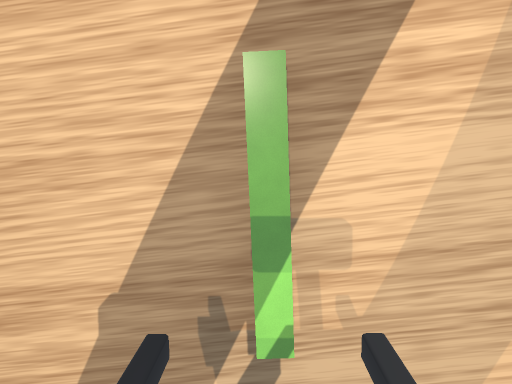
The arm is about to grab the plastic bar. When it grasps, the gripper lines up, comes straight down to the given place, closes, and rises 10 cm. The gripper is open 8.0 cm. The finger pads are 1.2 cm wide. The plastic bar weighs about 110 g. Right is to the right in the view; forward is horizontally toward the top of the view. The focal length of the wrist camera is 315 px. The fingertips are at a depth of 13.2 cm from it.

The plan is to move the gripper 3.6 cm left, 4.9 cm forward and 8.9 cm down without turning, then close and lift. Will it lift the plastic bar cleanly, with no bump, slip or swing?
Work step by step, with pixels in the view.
Open fingertips: (151, 198) and (269, 196)
Their height above the table: 1.2 cm
Way in: a finger hits the plastic bar at (271, 206).
Answer: No.

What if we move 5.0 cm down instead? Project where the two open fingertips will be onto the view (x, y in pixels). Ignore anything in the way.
(194, 291) and (333, 290)

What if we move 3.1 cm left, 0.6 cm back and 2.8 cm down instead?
(125, 321) and (281, 321)

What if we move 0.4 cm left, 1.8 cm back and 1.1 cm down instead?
(169, 366) and (343, 366)

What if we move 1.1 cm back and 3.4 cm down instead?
(188, 326) and (340, 325)

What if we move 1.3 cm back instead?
(170, 374) and (359, 374)

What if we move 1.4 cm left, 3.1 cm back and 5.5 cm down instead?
(174, 336) and (306, 335)

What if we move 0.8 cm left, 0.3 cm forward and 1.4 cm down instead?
(161, 321) and (335, 320)

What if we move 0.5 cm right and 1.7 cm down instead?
(190, 324) and (360, 323)
